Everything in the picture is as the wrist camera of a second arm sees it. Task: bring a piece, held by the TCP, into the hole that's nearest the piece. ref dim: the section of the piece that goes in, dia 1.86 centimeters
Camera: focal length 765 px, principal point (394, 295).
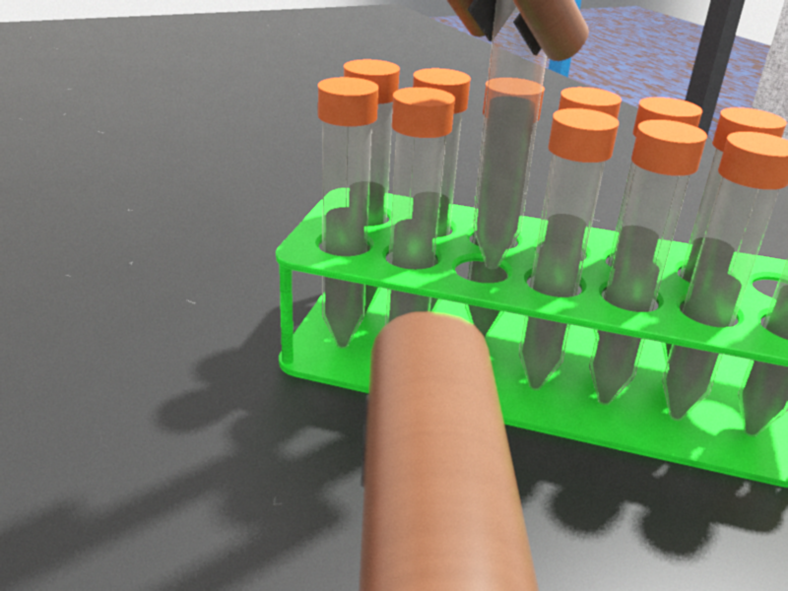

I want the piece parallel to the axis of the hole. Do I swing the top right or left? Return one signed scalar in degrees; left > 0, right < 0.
-1
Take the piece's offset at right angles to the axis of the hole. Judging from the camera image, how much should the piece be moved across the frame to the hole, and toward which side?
3.8 mm toward the left
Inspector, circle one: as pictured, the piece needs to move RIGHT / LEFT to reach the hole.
Left
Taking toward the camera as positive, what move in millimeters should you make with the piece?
-4.1 mm
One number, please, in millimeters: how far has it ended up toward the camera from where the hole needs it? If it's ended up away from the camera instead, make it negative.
+4.1 mm
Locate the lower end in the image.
(491, 266)
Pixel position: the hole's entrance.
(482, 267)
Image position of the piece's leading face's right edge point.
(497, 267)
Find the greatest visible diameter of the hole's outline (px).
54 px
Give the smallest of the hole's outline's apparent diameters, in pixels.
26 px
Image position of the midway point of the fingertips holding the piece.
(525, 30)
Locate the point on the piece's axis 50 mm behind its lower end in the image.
(507, 144)
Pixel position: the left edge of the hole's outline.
(455, 264)
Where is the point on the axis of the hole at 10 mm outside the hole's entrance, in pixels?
(485, 245)
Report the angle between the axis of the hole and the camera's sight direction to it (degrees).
61 degrees
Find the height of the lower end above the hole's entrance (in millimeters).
3.4 mm
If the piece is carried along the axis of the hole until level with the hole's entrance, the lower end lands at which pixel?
(490, 273)
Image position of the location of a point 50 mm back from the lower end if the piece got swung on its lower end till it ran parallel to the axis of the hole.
(508, 144)
